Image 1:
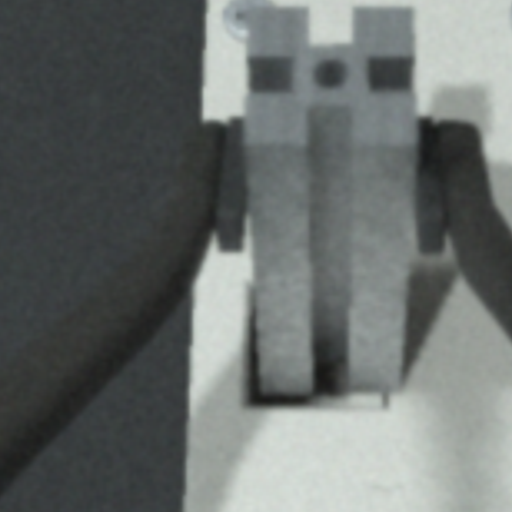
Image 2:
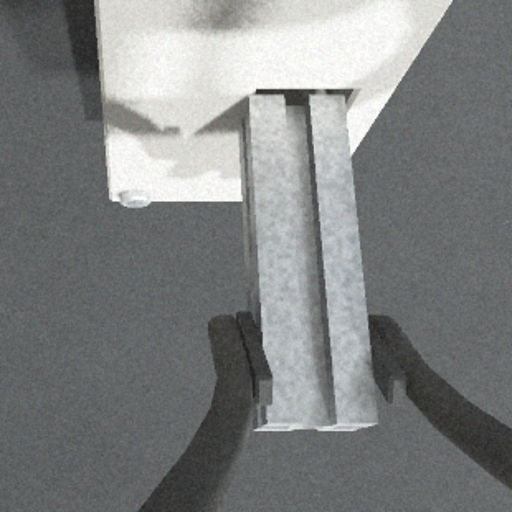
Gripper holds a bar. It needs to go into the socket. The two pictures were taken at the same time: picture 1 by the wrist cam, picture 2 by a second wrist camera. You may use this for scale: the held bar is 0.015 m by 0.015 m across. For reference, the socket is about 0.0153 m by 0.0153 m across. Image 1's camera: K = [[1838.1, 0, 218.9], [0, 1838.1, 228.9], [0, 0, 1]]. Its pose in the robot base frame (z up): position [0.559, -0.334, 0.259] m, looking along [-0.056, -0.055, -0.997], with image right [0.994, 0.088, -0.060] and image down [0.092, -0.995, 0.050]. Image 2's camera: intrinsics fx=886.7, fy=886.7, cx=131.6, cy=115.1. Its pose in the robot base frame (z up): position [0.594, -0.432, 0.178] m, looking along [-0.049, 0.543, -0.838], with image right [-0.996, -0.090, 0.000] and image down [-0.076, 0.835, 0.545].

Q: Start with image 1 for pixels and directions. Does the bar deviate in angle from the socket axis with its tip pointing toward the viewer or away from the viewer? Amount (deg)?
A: 0°
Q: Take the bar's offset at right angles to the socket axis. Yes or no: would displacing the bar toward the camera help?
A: Yes
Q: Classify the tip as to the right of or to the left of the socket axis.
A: right
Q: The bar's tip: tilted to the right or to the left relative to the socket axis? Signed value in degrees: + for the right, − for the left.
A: 0
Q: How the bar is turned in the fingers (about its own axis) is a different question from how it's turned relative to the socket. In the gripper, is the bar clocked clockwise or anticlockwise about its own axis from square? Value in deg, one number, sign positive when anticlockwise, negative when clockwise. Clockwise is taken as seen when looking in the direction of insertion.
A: 0
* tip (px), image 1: (330, 332)
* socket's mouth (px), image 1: (318, 341)
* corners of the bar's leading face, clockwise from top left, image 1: (264, 273), (396, 274), (399, 394), (261, 393)
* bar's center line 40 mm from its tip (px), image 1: (330, 130)
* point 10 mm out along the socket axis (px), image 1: (317, 298)
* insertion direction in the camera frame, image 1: [0.05, 0.52, 0.85]
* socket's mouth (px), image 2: (298, 110)
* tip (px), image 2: (288, 113)
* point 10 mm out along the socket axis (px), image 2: (302, 167)
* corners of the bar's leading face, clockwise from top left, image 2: (248, 94), (344, 94), (325, 130), (238, 130)
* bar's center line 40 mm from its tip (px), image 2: (307, 364)
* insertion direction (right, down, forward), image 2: [0.00, -0.92, 0.39]
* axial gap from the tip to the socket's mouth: 0.1 mm
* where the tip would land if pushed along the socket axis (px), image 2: (288, 112)
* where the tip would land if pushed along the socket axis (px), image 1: (330, 333)
